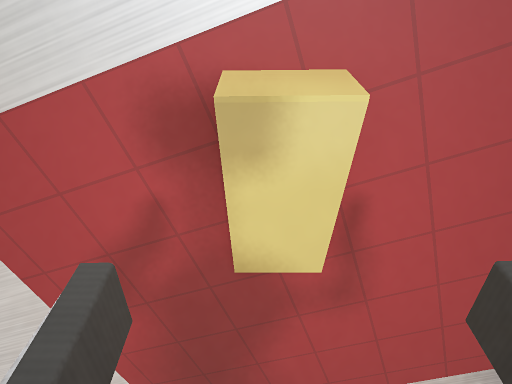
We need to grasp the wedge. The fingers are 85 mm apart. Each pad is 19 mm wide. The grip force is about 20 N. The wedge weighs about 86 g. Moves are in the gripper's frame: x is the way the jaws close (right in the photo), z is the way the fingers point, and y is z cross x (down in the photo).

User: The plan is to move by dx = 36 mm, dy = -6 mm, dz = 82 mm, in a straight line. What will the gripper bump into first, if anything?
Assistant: The wedge

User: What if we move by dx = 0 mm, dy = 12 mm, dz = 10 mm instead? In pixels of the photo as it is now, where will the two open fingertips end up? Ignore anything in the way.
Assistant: (145, 294) and (443, 293)

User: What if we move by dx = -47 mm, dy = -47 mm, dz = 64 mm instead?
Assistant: (13, 41) and (273, 38)
